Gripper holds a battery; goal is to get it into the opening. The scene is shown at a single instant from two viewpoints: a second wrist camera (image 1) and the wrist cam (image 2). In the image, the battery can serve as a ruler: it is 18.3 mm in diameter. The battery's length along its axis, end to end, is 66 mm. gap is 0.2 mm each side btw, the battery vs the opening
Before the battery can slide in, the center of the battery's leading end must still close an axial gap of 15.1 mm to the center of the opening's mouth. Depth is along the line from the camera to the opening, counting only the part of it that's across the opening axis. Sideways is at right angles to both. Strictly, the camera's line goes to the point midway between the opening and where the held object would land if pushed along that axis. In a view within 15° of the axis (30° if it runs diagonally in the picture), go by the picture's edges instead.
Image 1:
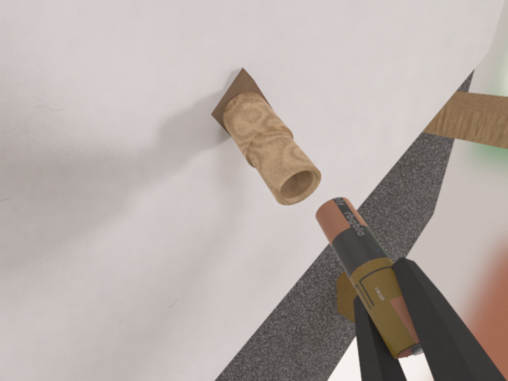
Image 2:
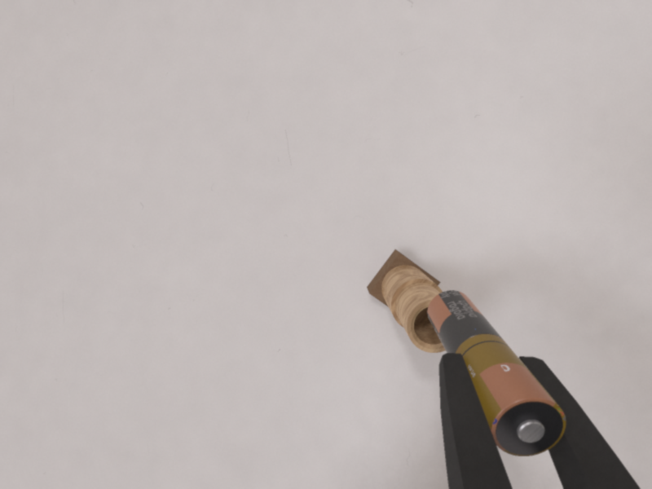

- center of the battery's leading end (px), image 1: (332, 210)
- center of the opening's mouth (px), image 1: (298, 187)
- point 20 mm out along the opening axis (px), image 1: (320, 217)
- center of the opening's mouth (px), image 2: (435, 326)
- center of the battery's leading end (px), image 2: (449, 310)
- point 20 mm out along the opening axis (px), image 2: (448, 344)
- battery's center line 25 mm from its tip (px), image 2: (471, 342)
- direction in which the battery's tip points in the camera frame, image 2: [0.01, -0.30, 0.95]
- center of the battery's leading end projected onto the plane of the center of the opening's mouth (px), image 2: (438, 299)
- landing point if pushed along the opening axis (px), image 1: (316, 189)
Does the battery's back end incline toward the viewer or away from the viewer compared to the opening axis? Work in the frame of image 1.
toward
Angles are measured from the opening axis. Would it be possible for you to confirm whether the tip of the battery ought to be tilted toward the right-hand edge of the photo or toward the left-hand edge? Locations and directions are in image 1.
It ought to be tilted toward the left-hand edge.
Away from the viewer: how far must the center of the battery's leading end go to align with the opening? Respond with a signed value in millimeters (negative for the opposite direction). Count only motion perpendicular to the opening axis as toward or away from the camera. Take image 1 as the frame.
-11
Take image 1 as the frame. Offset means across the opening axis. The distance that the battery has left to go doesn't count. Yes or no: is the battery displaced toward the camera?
No
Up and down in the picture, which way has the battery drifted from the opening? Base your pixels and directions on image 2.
Up
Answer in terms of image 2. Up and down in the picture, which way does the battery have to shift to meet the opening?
Down
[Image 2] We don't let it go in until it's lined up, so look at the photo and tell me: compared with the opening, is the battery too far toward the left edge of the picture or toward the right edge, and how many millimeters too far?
Toward the right edge, 1 mm
